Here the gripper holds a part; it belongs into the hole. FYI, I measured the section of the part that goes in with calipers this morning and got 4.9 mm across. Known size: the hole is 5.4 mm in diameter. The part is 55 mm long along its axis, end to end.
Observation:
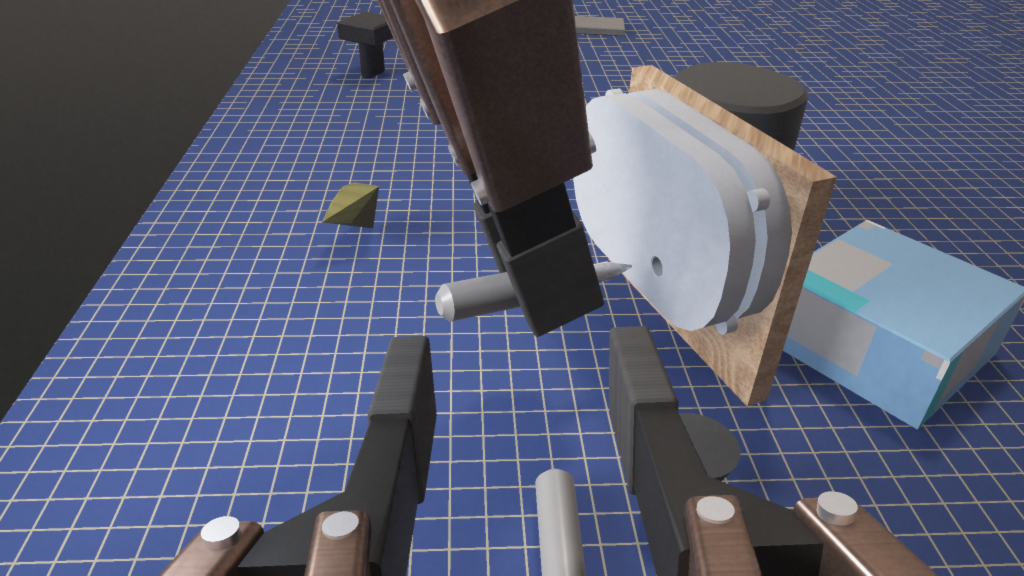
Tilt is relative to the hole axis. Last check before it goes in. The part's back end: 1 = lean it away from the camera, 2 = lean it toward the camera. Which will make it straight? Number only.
1
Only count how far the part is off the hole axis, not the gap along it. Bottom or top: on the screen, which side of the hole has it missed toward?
top
